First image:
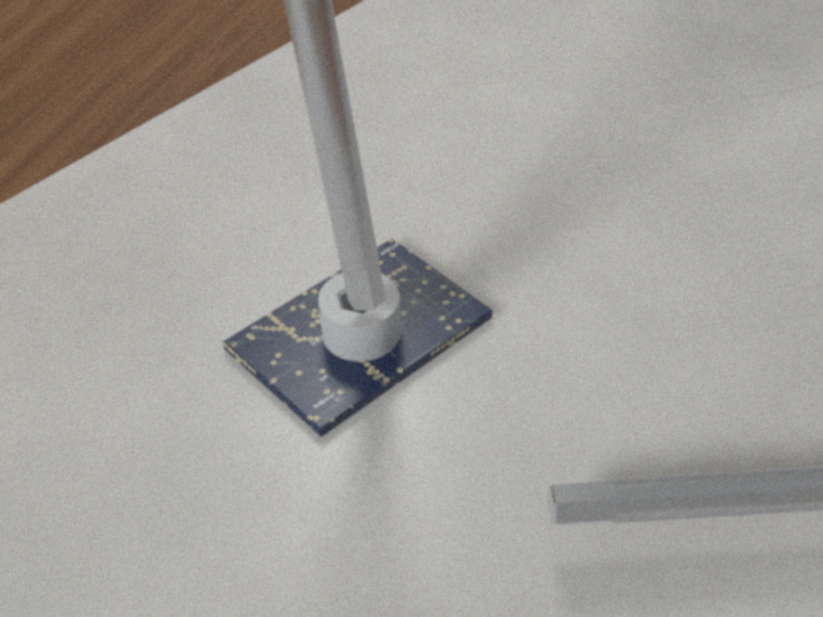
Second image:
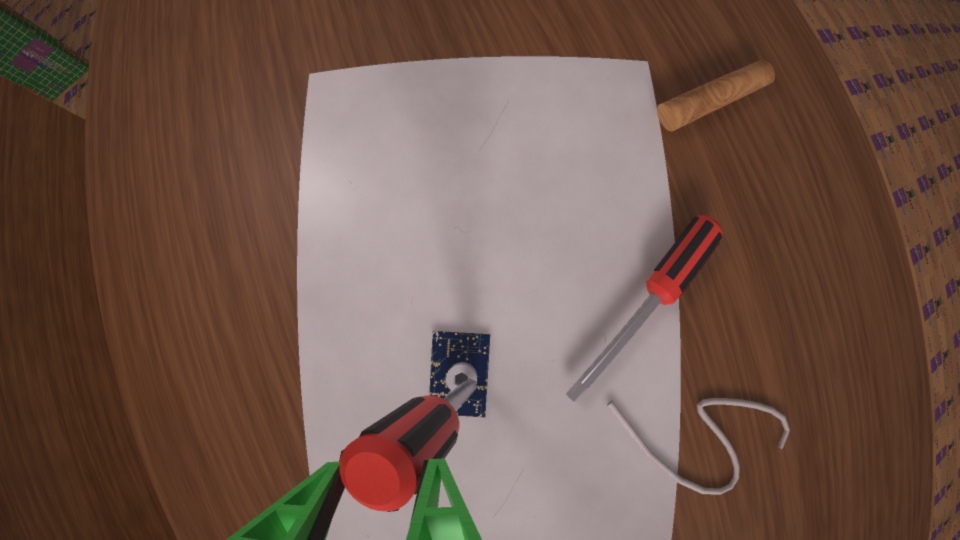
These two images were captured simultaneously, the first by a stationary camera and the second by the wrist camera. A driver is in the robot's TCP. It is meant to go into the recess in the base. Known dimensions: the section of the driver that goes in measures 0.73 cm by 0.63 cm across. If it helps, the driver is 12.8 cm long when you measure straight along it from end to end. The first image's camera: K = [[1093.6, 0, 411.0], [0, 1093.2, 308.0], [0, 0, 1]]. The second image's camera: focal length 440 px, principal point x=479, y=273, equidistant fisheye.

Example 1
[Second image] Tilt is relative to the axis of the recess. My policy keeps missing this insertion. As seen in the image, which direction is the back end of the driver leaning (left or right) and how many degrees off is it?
Left, 8.3 degrees

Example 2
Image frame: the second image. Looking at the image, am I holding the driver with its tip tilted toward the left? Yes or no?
No

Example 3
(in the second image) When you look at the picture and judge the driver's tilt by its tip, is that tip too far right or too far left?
The tip is too far right.

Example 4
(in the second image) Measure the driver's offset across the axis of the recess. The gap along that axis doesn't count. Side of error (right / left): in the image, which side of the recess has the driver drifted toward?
Right

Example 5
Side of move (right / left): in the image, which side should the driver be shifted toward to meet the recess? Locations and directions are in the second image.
Left

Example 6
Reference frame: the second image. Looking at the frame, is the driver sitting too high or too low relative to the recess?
Too low

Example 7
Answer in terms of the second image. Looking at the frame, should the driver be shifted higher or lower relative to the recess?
Higher

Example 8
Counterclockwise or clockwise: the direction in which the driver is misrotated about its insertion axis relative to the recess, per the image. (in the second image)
counterclockwise

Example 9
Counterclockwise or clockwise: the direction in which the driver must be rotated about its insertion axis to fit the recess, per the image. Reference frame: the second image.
clockwise

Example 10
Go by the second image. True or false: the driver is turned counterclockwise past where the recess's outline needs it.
True
